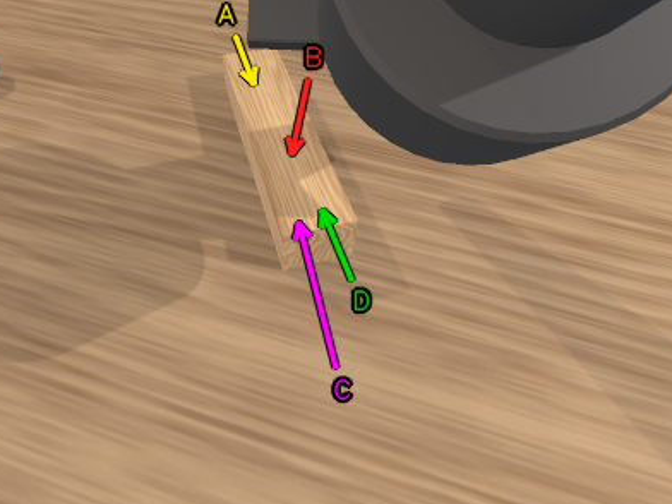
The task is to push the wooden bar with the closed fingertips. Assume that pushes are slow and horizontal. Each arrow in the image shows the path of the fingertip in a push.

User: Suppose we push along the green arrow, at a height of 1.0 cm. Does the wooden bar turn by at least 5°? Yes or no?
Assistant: No
